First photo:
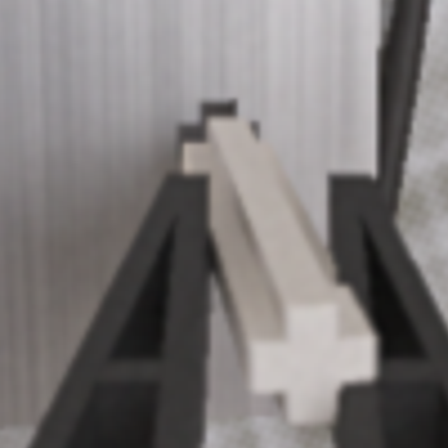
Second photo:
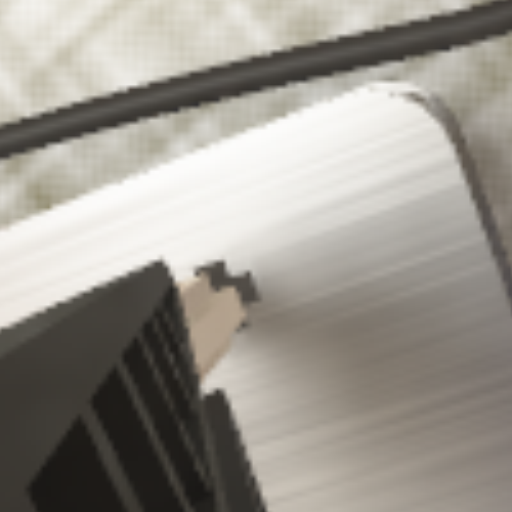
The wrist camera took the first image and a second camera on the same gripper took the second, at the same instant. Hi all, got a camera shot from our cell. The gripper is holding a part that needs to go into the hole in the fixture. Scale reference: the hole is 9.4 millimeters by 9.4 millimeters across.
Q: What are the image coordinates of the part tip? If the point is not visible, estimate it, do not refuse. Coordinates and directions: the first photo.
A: (226, 159)
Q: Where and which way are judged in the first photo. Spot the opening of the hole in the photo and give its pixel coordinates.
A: (218, 140)
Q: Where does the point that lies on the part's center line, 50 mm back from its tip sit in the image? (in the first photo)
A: (291, 315)
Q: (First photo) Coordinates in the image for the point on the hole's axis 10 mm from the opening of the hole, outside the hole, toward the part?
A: (227, 162)
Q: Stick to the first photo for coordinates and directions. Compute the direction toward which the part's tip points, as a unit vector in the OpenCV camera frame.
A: [-0.12, -0.26, 0.96]
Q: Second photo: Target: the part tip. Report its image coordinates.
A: (205, 313)
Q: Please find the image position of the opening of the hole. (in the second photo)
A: (221, 298)
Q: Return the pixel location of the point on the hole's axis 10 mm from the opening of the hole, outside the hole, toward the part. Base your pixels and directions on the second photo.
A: (203, 316)
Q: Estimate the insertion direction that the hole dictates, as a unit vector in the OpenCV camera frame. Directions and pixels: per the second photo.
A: [0.26, -0.22, 0.94]
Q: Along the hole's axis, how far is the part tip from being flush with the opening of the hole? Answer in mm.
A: 8.6 mm
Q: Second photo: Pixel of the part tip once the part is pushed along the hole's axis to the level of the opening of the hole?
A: (221, 297)
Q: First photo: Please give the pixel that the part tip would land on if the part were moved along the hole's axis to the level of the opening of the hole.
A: (219, 140)
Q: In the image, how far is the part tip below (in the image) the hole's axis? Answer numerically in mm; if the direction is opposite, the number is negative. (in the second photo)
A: -0.1
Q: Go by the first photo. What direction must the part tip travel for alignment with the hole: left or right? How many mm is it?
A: left, 0.1 mm
